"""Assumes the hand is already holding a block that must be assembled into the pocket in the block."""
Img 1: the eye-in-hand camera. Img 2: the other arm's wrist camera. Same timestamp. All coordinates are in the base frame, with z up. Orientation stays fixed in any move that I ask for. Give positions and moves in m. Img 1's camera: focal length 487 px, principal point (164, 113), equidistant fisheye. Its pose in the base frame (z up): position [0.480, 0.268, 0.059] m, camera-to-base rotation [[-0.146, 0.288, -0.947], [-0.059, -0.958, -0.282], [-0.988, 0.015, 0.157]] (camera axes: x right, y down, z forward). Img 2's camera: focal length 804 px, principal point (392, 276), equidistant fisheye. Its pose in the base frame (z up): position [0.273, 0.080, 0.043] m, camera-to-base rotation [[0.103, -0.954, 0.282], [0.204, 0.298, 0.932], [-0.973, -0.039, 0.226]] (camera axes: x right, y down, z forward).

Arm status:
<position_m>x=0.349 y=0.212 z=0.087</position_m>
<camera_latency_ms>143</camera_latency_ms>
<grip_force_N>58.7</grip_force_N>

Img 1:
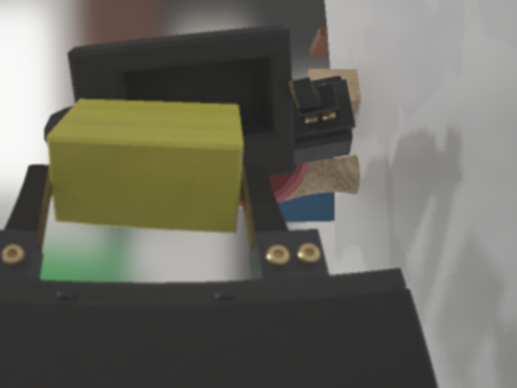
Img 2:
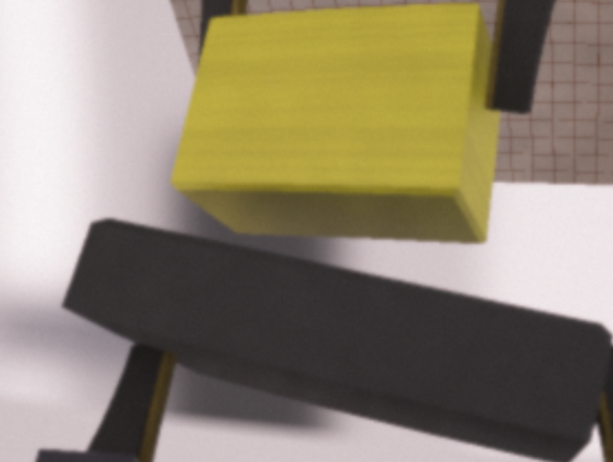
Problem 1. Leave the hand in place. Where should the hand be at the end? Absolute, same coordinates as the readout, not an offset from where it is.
x=0.349 y=0.212 z=0.087

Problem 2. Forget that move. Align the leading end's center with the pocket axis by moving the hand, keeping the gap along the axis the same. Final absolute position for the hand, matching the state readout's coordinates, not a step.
x=0.346 y=0.219 z=0.071
